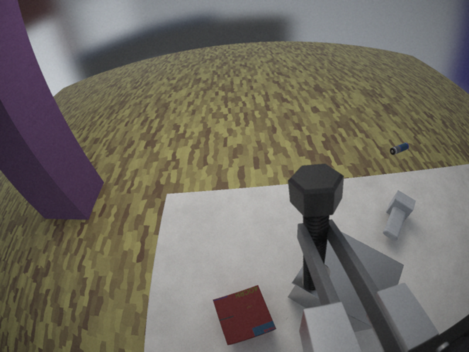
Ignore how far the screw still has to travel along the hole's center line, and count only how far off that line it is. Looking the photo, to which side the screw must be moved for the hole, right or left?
Right

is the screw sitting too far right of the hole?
no

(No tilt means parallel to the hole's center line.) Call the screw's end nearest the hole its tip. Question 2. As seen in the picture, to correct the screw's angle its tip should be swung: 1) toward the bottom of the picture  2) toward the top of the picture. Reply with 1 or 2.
2

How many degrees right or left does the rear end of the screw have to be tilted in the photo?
7° right.

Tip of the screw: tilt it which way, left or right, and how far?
7° to the left

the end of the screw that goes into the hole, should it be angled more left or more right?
left

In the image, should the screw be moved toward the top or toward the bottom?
Top

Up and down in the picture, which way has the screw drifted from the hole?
Down

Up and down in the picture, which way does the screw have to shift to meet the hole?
Up
